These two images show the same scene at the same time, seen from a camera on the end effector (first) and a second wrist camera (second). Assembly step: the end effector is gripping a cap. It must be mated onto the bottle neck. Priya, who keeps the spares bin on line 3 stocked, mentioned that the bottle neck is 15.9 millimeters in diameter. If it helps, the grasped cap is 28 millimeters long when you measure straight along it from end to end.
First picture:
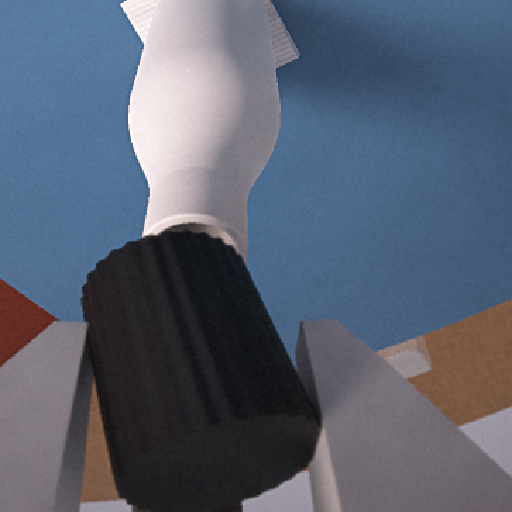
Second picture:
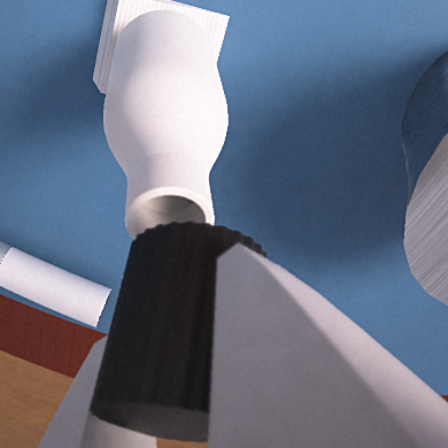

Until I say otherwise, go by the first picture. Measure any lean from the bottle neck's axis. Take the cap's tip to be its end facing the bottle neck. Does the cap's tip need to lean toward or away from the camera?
It needs to lean toward the camera.
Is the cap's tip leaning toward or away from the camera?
It's leaning away from the camera.
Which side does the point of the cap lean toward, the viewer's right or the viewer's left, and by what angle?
The viewer's left, 17°
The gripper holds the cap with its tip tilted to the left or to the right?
The tip is tilted to the left.
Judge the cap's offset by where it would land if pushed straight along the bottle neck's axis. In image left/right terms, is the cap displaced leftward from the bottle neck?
Yes
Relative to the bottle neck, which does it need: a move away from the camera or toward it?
away
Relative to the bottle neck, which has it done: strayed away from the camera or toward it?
toward
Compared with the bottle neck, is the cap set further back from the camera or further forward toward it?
Further forward
